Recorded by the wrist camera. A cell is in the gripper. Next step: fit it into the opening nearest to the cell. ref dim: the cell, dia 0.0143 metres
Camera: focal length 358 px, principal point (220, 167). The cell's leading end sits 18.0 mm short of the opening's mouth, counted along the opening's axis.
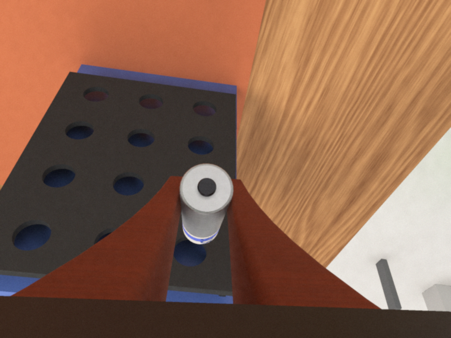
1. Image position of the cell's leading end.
(200, 226)

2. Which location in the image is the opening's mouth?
(190, 250)

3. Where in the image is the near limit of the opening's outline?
(187, 266)

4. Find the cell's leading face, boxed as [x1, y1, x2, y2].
[182, 208, 218, 244]

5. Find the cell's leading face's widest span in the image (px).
36 px

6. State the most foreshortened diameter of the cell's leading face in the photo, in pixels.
36 px

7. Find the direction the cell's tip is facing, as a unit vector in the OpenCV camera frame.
[-0.08, 0.35, 0.93]

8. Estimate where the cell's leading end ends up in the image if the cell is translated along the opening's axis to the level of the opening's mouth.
(196, 249)

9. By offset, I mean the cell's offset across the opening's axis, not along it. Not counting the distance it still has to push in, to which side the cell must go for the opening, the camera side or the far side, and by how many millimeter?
To the camera side, 1.2 mm.

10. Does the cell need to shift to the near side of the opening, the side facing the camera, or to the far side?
near

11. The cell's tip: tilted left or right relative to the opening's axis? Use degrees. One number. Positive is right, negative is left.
1

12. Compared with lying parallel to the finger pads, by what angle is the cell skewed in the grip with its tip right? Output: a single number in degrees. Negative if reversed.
-2

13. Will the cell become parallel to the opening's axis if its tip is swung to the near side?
Yes
